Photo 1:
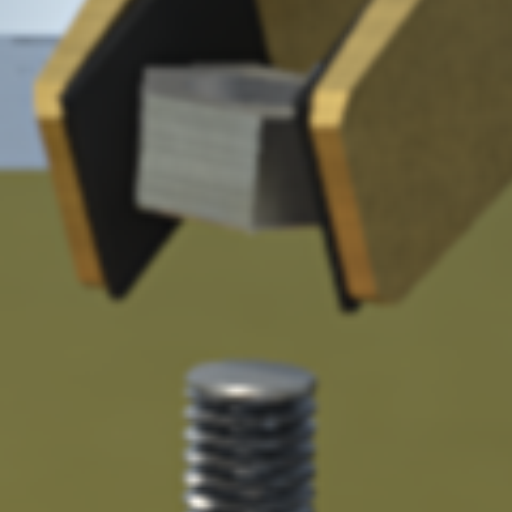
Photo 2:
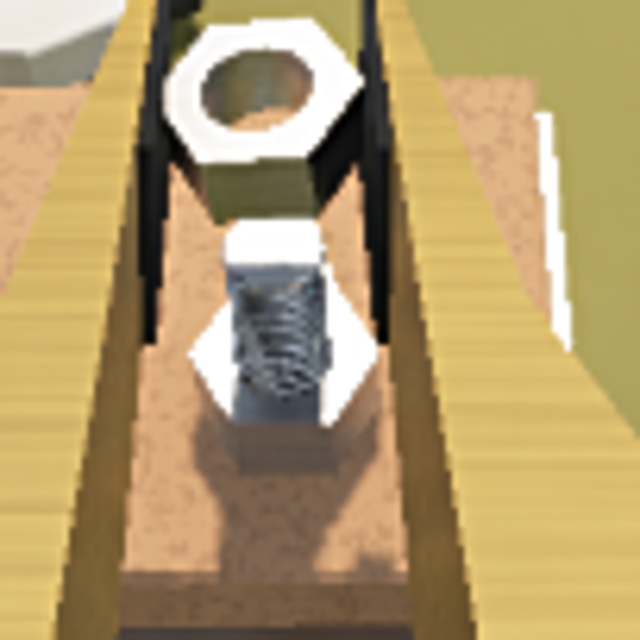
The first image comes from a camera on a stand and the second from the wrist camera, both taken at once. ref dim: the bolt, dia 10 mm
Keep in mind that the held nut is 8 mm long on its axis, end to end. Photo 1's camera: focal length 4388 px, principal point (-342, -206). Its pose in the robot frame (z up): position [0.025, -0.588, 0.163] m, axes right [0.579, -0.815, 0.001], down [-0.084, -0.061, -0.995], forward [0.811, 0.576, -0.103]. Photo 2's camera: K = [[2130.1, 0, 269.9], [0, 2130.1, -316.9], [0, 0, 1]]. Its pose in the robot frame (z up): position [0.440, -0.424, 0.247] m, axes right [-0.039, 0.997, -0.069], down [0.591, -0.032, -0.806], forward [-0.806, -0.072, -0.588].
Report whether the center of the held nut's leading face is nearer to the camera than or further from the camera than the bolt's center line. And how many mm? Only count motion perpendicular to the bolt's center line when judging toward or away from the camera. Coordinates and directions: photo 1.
0 mm
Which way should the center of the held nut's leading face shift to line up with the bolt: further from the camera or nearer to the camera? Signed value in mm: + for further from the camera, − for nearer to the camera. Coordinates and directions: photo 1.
0
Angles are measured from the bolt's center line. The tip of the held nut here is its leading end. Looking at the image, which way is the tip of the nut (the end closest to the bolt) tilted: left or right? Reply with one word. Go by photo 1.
left
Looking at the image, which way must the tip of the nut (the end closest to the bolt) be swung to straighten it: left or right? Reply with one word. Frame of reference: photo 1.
right
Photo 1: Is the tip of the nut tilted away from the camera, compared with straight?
Yes
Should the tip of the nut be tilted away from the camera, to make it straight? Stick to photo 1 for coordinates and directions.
No
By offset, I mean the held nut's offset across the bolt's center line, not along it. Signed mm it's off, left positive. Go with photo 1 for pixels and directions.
1 mm
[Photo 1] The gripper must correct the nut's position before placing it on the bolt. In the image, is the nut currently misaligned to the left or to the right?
To the left
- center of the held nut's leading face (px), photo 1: (245, 203)
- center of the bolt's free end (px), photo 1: (251, 374)
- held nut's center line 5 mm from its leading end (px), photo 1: (251, 136)
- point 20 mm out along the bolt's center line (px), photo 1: (255, 108)
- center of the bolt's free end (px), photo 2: (273, 247)
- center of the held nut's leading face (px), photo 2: (271, 153)
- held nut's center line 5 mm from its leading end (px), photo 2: (262, 115)
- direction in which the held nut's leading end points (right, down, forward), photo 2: [0.15, 0.80, 0.58]
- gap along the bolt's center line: 13 mm
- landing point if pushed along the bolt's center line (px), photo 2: (280, 246)
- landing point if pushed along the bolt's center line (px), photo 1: (242, 373)
